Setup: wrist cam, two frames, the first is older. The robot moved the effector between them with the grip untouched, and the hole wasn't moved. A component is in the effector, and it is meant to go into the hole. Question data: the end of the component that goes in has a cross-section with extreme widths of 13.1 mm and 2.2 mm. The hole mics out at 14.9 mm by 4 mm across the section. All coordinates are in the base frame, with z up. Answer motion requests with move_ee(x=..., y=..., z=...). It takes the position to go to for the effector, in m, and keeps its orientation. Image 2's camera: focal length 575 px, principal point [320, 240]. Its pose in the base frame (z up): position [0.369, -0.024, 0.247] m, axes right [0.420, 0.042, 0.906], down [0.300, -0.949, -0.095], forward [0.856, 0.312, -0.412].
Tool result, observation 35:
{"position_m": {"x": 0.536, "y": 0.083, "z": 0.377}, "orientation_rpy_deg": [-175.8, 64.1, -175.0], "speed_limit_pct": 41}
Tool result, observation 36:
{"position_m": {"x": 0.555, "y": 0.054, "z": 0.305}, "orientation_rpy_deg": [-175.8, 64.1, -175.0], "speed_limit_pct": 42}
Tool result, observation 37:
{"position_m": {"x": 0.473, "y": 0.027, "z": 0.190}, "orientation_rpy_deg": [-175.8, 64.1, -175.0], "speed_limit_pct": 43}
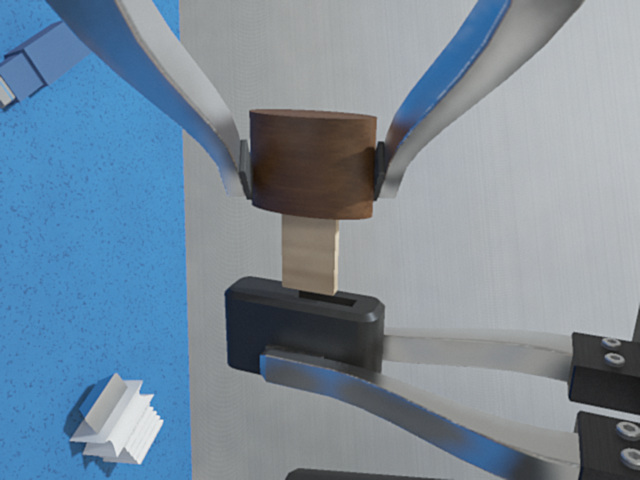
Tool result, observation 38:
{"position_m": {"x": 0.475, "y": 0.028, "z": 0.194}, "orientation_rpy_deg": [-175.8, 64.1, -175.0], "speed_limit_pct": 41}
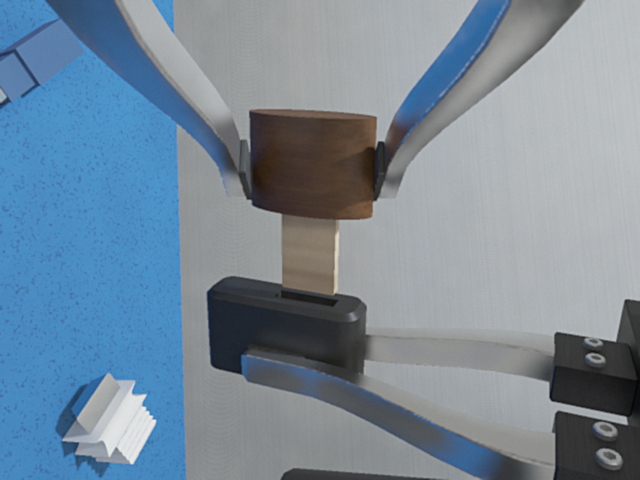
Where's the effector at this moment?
{"x": 0.475, "y": 0.028, "z": 0.194}
